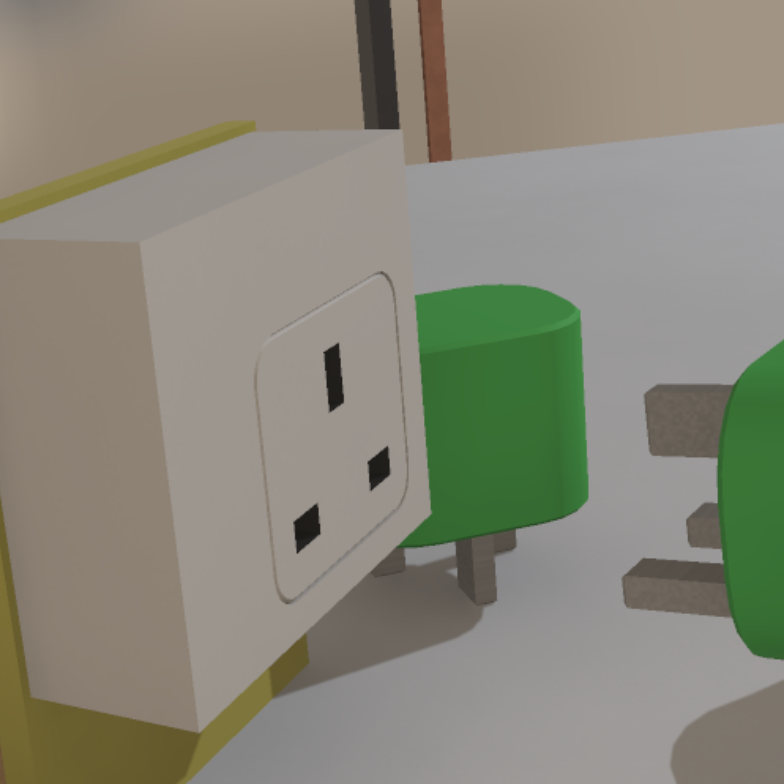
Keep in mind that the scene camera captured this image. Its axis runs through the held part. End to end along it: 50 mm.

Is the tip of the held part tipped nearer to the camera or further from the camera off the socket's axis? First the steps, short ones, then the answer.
Tip at (656, 478)
10 mm back along its center line: (737, 482)
If it were straight, that would be at (740, 486)
The difference has a component of 1.9 px nearer to the camera
At about 1.91 px/mm, that's 1.9 / 1.91 = 1.0 mm
Its tail end leans asin(1.0 / 10) = 6° that way, so its tip points further from the camera
Answer: further

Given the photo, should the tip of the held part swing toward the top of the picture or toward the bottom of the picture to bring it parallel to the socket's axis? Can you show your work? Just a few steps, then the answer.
Tip at (656, 478)
10 mm back along its center line: (737, 482)
If it were straight, that would be at (740, 486)
The difference has a component of 4.6 px toward the top of the picture
At about 8.37 px/mm, that's 4.6 / 8.37 = 0.5 mm
Its tail end leans asin(0.5 / 10) = 3° that way, so its tip points toward the bottom of the picture
Answer: up

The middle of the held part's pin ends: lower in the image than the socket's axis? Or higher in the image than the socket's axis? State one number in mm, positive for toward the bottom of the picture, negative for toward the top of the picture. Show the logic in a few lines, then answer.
Tip at (656, 478), socket at (338, 430)
Gap along the axis ≈ 41.3 mm
Pushed straight in, it lands at (355, 449)
Its miss has a component of 16.7 px toward the bottom of the picture
Scale that way ≈ 7.4 px/mm
Offset = 16.7 / 7.4 = 2.3 mm
Answer: 2.3

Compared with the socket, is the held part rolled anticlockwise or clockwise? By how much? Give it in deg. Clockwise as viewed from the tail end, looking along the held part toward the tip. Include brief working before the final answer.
Across its tip, its midline runs from (647, 388) to (665, 567)
Matched to the socket, that would run from (645, 389) to (667, 565)
So it's rolled about 4° clockwise
Answer: clockwise, 4 deg

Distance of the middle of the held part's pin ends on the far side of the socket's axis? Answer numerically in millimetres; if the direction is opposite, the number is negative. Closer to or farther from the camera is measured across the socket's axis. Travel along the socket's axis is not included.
5.5

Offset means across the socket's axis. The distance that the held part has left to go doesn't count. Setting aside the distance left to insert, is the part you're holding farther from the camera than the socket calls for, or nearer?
Farther
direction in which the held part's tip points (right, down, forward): [-0.80, 0.02, 0.59]
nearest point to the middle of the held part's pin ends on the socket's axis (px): (645, 458)
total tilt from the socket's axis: 6 deg
